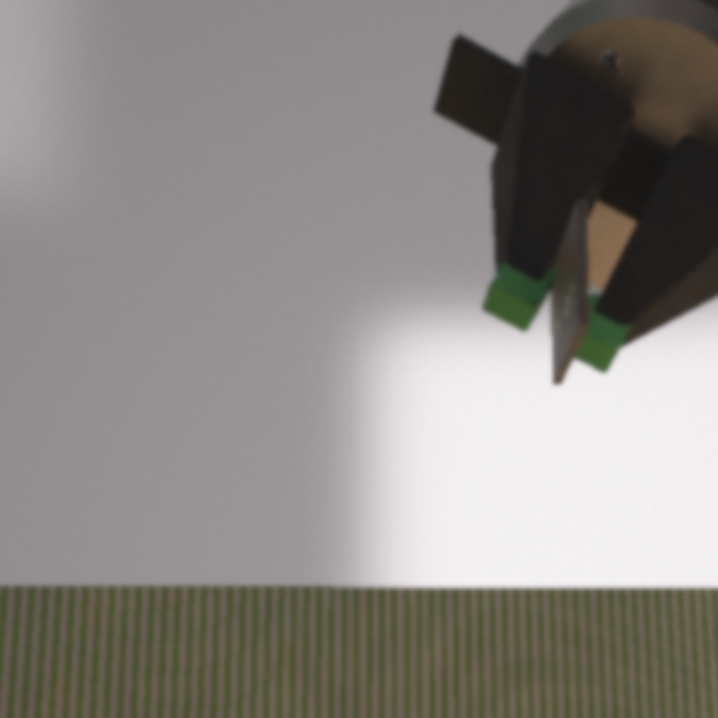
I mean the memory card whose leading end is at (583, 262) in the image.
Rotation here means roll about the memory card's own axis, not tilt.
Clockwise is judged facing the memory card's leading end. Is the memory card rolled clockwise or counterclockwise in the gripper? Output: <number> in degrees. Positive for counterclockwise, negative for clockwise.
+27
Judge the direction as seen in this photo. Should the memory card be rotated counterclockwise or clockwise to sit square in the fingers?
clockwise
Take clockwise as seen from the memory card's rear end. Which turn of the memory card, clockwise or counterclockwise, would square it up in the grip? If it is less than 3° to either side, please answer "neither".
counterclockwise
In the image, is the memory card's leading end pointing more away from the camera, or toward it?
toward
